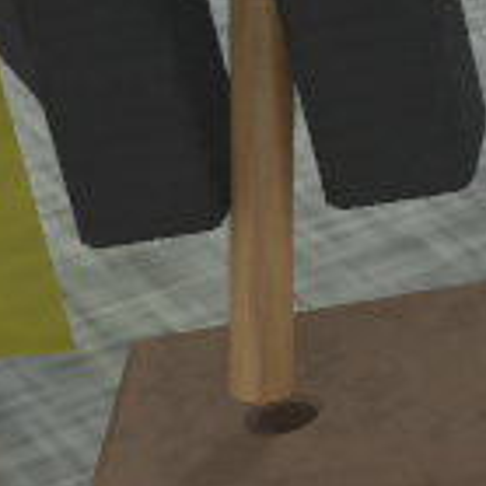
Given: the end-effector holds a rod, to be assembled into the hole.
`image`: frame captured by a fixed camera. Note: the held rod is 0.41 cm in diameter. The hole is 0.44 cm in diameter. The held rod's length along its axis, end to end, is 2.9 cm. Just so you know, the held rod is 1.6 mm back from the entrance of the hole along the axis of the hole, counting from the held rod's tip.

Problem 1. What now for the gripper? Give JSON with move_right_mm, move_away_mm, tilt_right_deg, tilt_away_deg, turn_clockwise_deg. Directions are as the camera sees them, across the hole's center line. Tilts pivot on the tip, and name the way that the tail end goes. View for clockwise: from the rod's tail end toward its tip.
{"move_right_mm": 1.1, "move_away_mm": 0.0, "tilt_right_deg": -14, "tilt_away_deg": -3, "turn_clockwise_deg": 0}
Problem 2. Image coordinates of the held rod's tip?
[261, 397]
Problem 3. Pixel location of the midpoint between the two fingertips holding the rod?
[288, 183]
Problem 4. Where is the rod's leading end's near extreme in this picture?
[264, 406]
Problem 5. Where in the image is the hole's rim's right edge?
[316, 404]
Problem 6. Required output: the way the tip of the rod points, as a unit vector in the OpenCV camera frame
[-0.03, 0.95, 0.31]
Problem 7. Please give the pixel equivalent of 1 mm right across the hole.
15.4
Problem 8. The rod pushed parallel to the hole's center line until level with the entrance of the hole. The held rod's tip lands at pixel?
[267, 418]
